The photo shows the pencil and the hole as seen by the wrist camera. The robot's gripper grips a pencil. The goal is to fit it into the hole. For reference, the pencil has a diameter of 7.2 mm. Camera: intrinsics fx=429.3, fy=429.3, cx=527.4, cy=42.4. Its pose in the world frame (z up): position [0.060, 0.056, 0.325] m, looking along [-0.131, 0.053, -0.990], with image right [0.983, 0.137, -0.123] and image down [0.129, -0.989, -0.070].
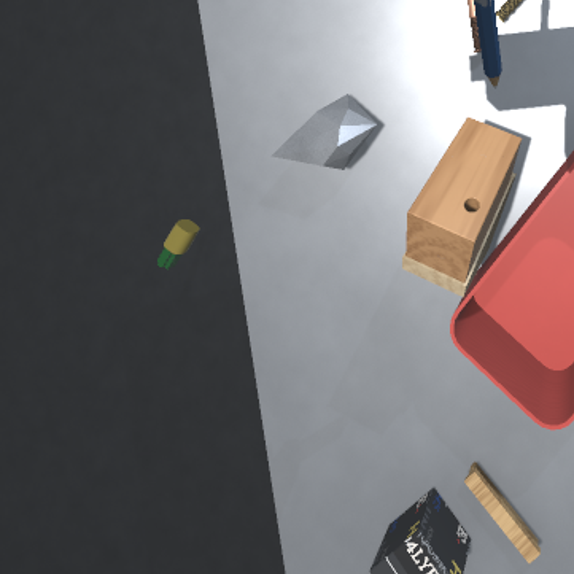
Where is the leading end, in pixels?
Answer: (495, 88)

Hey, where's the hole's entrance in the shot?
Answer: (472, 204)

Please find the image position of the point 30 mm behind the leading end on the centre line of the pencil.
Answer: (487, 29)

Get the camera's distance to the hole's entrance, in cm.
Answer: 24.7 cm

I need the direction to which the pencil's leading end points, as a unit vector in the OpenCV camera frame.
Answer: [0.05, 0.79, 0.61]

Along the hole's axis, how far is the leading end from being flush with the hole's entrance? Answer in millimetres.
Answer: 88.0 mm

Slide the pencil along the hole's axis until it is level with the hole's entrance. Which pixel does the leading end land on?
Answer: (471, 204)

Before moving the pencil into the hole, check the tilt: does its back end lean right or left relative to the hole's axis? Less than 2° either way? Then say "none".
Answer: Left

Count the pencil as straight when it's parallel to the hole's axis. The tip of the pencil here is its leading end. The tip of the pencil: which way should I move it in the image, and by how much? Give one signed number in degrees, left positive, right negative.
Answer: 14°

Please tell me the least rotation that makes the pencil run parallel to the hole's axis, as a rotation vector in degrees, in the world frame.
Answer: [-2, 9, -10]

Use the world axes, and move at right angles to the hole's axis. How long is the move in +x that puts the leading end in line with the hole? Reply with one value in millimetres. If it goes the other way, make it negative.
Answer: +0.3

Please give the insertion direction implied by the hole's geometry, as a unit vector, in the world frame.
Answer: [-0.17, -0.75, -0.63]

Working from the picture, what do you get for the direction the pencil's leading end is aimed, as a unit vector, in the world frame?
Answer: [0.07, -0.74, -0.67]

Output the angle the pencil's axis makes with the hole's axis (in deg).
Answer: 14°
